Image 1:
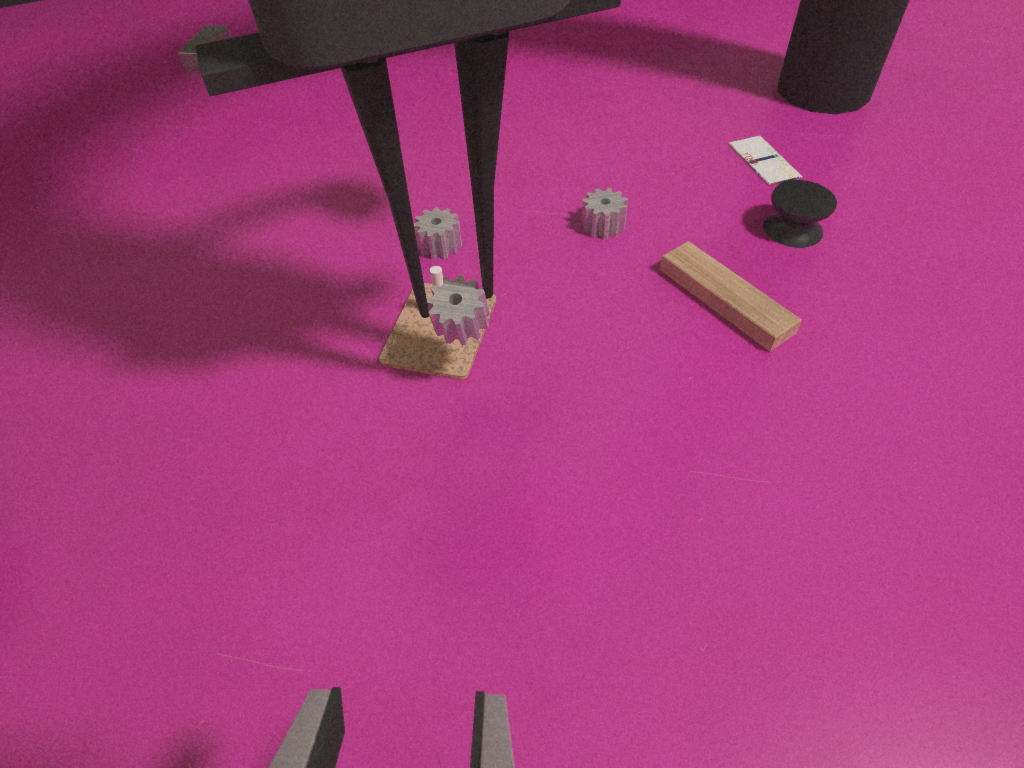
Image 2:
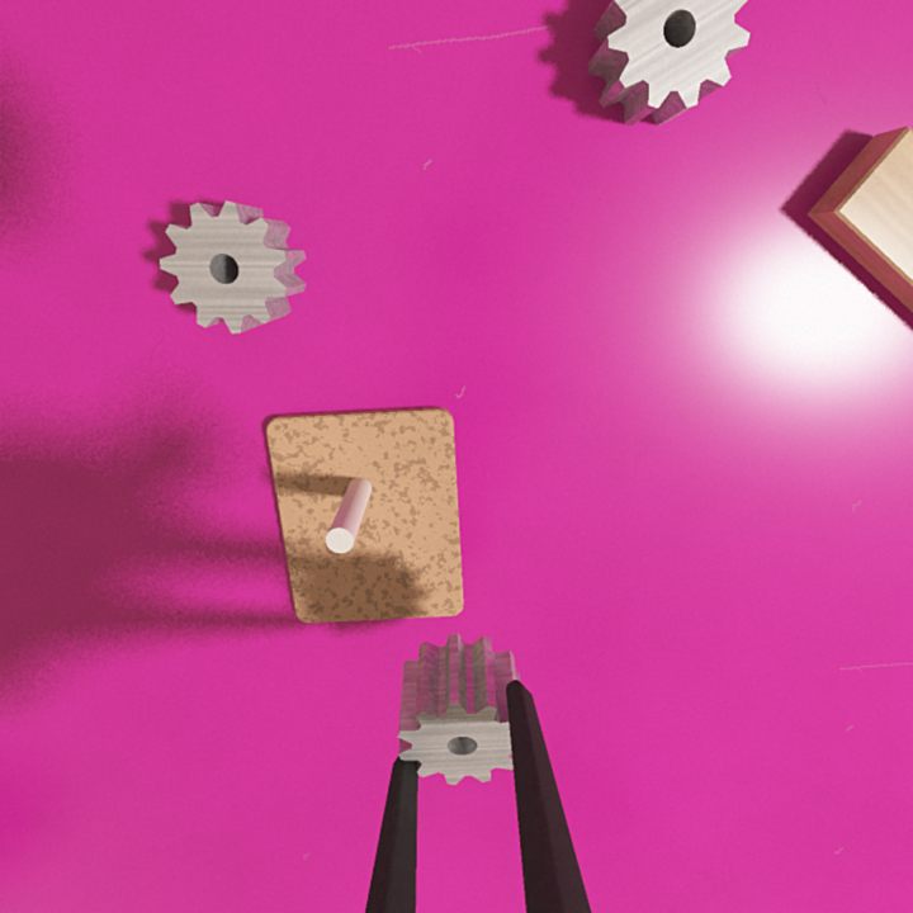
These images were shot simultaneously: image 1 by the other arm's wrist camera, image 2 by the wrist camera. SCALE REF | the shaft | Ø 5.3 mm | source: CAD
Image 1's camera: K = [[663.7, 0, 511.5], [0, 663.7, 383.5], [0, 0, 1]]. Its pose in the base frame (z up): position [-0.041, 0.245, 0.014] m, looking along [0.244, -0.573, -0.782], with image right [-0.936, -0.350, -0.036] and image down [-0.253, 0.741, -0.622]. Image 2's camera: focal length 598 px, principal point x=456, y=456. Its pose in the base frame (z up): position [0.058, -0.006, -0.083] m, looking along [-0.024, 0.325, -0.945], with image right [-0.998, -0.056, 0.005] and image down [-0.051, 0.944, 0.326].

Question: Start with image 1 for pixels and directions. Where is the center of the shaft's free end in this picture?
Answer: x=435, y=269
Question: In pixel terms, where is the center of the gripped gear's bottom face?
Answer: x=461, y=320
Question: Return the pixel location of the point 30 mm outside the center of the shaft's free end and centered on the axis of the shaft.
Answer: x=426, y=214
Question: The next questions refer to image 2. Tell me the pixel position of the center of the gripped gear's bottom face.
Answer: x=460, y=674
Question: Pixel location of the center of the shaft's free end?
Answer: x=339, y=540
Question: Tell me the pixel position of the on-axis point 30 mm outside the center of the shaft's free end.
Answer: x=302, y=636
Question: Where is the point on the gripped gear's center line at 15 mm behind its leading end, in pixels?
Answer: x=462, y=742
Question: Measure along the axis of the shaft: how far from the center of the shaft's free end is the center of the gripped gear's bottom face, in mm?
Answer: 2.4 mm
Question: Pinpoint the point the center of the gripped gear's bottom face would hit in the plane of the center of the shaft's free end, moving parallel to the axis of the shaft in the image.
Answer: x=460, y=666
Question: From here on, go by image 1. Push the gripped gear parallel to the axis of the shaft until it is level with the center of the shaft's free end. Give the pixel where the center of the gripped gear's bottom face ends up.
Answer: x=462, y=325
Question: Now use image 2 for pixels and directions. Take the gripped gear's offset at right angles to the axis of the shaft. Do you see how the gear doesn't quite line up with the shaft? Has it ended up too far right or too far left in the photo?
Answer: It's ended up too far right.
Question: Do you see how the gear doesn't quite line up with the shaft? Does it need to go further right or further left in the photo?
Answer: It needs to go further left.
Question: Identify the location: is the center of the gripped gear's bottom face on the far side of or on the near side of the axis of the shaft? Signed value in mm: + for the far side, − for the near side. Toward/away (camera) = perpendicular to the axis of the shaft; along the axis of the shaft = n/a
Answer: 25.3
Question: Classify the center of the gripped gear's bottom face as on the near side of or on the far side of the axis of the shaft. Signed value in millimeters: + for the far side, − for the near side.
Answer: 25.3
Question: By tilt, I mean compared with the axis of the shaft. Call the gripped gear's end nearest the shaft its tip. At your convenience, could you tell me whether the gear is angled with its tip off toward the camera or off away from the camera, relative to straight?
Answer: Toward
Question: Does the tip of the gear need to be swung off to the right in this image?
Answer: Yes.
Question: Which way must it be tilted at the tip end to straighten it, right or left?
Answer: right
